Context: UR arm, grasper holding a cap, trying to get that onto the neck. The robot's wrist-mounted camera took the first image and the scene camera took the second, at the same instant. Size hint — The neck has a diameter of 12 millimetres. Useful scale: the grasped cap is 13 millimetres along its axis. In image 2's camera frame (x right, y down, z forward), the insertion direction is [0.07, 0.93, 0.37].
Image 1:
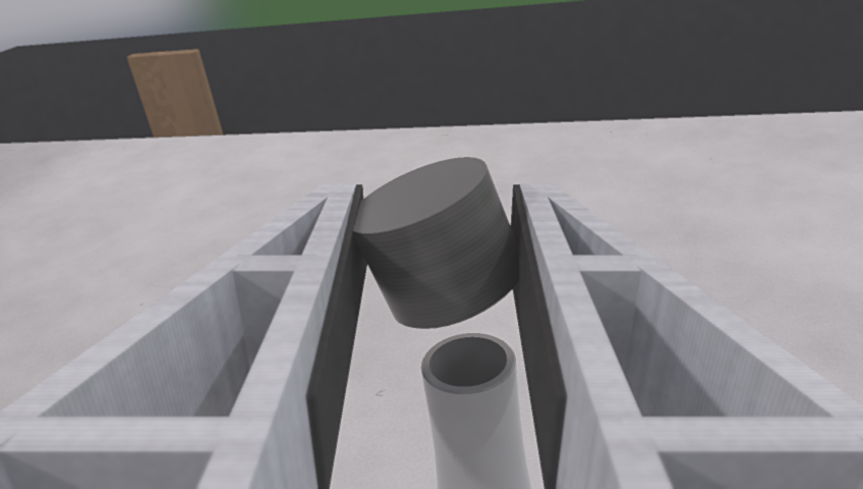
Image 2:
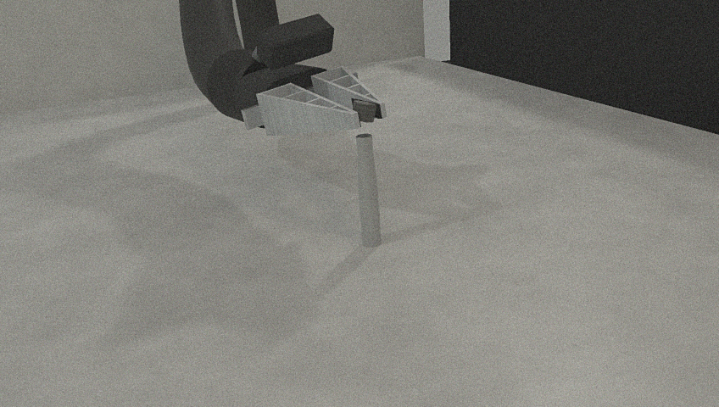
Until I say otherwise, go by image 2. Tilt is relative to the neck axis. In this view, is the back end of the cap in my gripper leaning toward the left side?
No

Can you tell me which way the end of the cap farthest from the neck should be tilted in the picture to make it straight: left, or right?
Left

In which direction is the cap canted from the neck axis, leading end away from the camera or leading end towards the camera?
Towards

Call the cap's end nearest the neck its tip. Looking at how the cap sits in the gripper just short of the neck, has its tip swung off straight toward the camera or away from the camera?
Its tip has swung 6° toward the camera.

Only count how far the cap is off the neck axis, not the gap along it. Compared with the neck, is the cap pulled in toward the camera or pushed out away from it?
Pushed out

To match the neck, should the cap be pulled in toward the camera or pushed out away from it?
Pulled in
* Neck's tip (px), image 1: (467, 360)
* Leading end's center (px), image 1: (457, 286)
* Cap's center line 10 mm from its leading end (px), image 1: (425, 212)
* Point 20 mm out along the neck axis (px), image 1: (450, 218)
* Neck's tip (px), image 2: (364, 135)
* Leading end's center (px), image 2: (362, 120)
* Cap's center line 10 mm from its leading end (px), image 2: (364, 106)
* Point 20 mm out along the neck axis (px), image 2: (362, 108)
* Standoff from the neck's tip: 11.5 mm
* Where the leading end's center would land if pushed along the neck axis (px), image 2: (363, 135)
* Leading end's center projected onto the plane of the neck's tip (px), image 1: (467, 364)
